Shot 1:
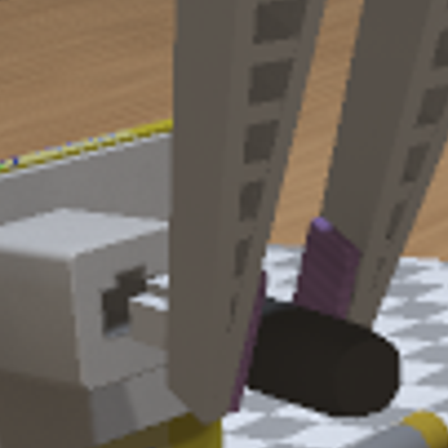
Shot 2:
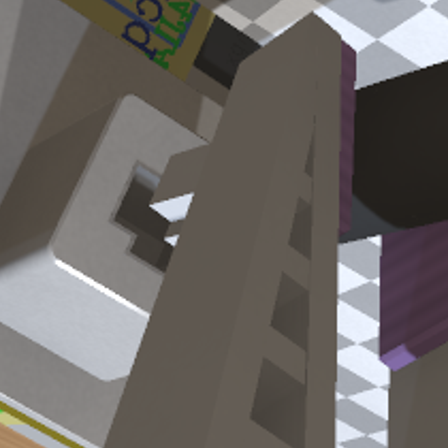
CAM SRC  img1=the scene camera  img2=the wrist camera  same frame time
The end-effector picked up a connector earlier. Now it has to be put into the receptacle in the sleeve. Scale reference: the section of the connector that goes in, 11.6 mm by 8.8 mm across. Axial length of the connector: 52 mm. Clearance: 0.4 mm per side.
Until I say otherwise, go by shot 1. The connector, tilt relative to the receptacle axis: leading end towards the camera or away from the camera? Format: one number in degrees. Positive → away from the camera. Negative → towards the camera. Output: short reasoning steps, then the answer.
If it were straight, the connector would be seen about 44° from end-on
It's seen about 37° from end-on
Its back end leans 44 - 37 = 7° towards the camera, so its leading end points away from the camera
Final answer: +7

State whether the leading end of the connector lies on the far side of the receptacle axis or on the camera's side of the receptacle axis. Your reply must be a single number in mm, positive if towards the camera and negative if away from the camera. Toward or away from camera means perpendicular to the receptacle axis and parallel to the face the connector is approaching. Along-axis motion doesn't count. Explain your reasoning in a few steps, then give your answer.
Shot 1: leading end at (160, 310), receptacle at (133, 306)
Shot 2: leading end at (196, 209), receptacle at (170, 220)
Let g be the gap along the axis, d the offset away from shot 1's camera, and s the offset downward in shot 1
s ≈ 0.0 mm
In shot 1 it looks 4.3 mm out along the axis: 0.68 g + 0.73 d = 4.3
In shot 2 it looks 0.0 mm across the axis (down is positive): -0.95 d - 0.32 s = 0.0
Solving: g = 6.3 mm, d = 0.0 mm
Final answer: 0.0
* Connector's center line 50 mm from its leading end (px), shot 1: (361, 375)
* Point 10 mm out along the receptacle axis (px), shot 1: (177, 313)
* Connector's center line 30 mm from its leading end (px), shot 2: (383, 158)
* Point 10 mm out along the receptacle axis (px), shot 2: (212, 201)
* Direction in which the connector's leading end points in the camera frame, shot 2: [-0.66, 0.23, 0.71]
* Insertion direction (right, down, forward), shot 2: [-0.54, 0.28, 0.80]
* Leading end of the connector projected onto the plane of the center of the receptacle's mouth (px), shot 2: (170, 220)
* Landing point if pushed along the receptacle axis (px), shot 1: (132, 306)

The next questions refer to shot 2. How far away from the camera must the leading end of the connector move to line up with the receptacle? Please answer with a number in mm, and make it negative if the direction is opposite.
0.0
